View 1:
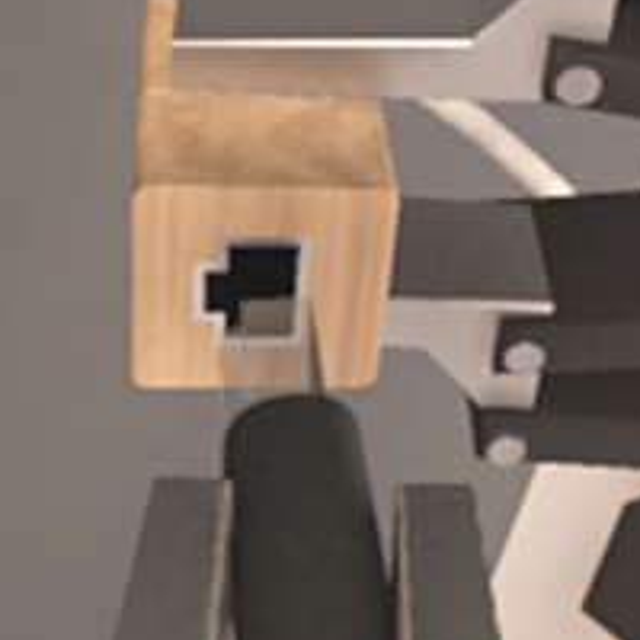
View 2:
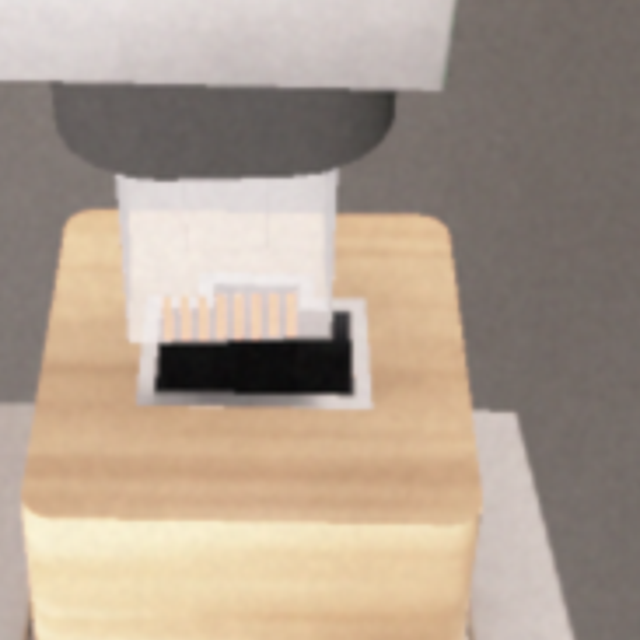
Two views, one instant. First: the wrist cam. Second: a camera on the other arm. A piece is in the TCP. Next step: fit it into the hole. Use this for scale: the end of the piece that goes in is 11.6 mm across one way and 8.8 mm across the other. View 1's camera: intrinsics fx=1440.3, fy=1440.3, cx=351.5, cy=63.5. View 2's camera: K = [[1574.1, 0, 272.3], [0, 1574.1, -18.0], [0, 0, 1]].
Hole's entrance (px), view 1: (261, 292)
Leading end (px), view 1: (275, 343)
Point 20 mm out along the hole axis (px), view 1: (269, 442)
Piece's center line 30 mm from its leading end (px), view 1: (309, 607)
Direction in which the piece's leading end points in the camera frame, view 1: [-0.13, -0.54, 0.83]
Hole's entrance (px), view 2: (255, 350)
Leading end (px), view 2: (228, 299)
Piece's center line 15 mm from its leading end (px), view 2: (225, 107)
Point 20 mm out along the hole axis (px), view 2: (259, 93)
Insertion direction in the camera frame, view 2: [-0.02, 0.83, 0.55]
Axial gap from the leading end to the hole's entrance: 5.6 mm
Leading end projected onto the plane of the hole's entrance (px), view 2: (228, 365)
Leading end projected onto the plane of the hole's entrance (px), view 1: (273, 304)

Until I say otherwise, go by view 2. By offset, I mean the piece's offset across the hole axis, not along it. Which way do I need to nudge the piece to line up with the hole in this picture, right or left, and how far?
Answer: Right, 1.6 mm

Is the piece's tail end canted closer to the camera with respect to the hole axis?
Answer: Yes

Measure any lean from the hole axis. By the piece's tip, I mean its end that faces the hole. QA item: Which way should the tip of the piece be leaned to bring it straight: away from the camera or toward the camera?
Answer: The tip should be leaned 3° toward the camera.

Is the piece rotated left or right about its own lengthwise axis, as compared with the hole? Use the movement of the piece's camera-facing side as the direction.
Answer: Right

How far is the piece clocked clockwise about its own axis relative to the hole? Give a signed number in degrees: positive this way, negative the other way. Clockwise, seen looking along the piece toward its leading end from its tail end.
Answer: -3

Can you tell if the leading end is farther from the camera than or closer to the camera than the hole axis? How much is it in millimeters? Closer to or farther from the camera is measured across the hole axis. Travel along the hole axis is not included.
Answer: Closer, 1.2 mm

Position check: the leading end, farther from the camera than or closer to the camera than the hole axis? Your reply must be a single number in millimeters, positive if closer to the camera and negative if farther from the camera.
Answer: 1.2

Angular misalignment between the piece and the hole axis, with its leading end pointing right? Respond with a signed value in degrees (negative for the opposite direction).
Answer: 1

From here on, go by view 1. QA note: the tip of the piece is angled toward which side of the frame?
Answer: Left

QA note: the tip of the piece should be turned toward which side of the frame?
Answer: Right
